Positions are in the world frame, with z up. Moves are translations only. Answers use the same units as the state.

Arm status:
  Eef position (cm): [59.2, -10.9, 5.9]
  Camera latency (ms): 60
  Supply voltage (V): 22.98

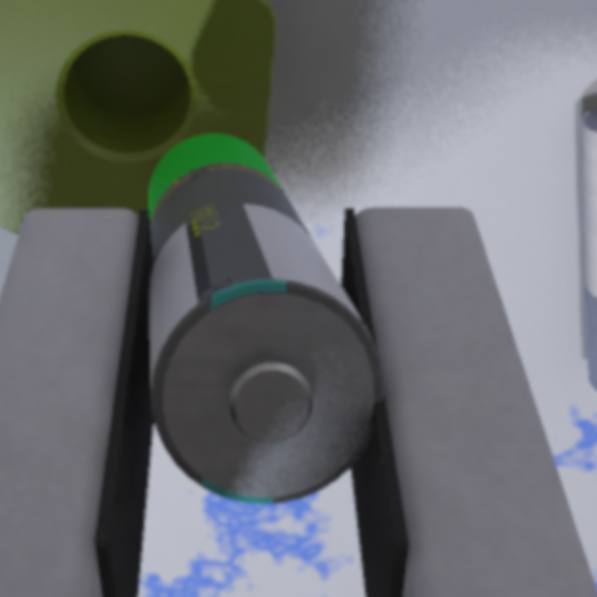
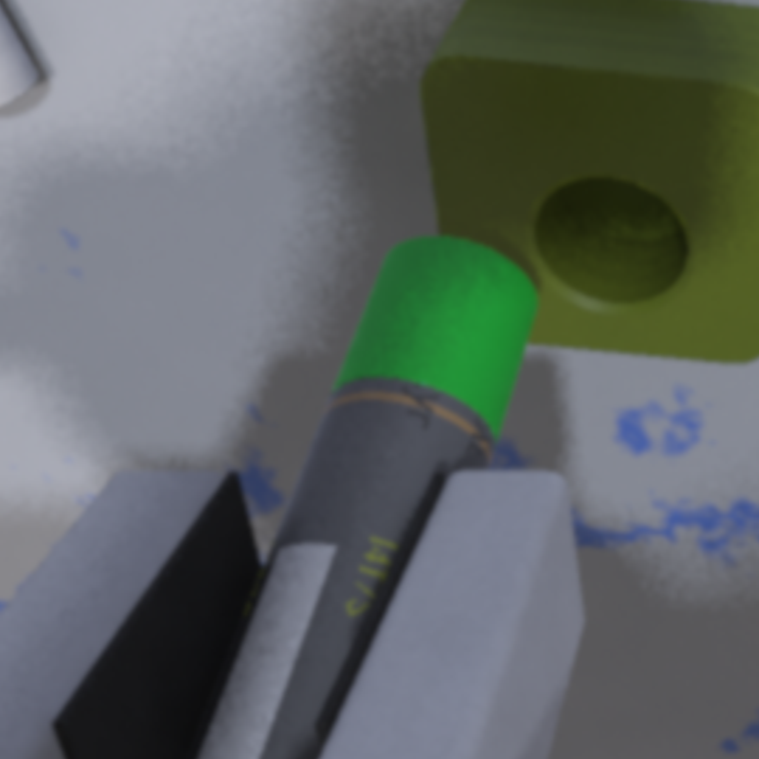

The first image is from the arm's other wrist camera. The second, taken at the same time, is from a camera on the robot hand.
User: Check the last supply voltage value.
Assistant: 22.98 V
